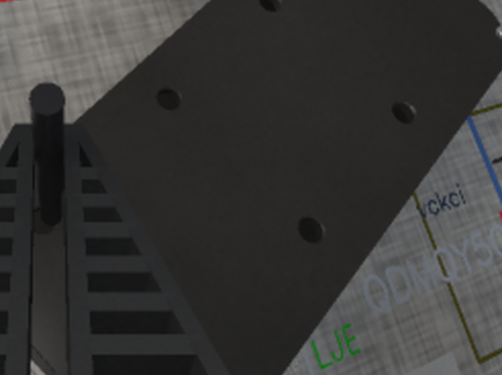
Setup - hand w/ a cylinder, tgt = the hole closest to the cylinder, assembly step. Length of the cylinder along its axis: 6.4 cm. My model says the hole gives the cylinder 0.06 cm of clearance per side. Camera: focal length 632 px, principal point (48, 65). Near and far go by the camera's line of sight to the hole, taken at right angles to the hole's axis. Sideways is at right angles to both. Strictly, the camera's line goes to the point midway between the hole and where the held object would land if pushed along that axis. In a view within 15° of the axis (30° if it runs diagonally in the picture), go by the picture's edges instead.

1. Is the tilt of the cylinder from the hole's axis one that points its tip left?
No
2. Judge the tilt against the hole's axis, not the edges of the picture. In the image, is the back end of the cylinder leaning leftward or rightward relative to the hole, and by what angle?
Leftward, 7°
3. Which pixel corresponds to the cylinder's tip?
(51, 215)
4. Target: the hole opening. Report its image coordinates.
(43, 219)
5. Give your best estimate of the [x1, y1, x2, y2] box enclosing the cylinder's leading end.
[40, 204, 62, 225]
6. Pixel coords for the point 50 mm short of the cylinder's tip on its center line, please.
(48, 135)
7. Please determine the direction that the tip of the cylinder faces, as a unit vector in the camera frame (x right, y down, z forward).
[0.01, 0.46, 0.89]
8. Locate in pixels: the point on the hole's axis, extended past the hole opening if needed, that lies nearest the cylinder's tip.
(44, 216)
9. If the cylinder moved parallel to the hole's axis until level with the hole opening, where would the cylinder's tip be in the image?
(49, 218)
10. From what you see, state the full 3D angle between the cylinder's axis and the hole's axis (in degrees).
8°
